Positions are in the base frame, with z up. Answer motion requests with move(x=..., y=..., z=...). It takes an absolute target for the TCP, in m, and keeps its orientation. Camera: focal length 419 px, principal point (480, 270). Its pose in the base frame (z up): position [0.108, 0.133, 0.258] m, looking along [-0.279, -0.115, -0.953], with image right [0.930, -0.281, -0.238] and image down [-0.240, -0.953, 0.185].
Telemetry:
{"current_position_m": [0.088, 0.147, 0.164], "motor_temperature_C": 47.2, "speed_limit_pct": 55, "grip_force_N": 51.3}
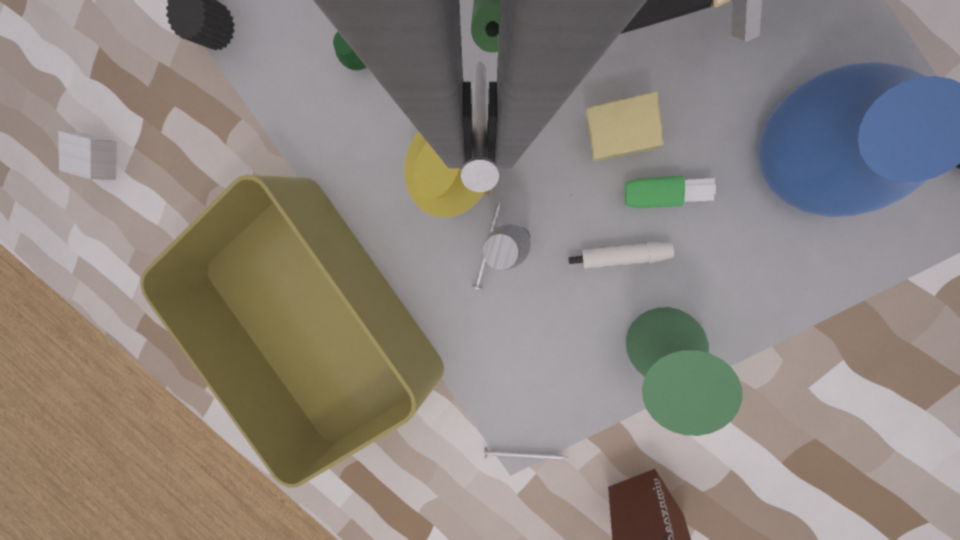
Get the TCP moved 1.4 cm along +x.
move(x=0.102, y=0.147, z=0.164)
